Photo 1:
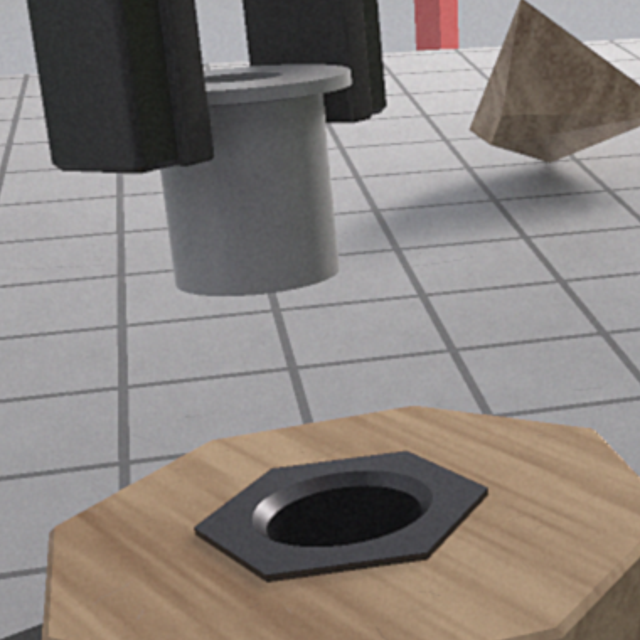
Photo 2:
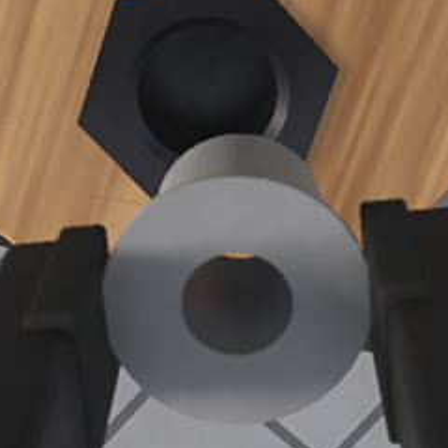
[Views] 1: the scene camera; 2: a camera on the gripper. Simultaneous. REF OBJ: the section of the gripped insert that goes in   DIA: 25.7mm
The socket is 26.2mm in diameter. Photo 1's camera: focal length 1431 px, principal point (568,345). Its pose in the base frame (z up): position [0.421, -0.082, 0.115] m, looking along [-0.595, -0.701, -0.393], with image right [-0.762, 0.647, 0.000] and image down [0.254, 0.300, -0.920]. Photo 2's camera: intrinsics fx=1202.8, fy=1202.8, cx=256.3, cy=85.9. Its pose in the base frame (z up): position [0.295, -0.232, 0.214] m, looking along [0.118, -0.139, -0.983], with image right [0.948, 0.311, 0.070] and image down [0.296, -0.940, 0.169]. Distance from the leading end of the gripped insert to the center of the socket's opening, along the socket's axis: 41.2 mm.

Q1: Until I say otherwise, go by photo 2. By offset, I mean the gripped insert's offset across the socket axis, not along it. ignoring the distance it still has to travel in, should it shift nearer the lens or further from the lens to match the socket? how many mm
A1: nearer the lens, 7.0 mm
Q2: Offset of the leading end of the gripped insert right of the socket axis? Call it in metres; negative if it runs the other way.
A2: +0.0049
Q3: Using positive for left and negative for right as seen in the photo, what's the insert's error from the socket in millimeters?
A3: -4.9 mm
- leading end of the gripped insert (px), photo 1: (258,275)
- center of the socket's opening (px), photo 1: (343,506)
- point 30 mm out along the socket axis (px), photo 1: (321,337)
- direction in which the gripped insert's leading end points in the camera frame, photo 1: [0.05, 0.96, 0.29]
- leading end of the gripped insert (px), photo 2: (240,214)
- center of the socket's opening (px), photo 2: (207,96)
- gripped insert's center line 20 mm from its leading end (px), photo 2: (238,268)
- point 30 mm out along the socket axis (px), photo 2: (207,148)
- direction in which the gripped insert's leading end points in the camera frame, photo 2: [0.00, -0.27, 0.96]
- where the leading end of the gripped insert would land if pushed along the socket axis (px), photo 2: (235,132)
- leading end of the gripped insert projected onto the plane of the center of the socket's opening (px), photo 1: (291,511)
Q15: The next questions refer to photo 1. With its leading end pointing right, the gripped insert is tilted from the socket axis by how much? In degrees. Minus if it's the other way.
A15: -1
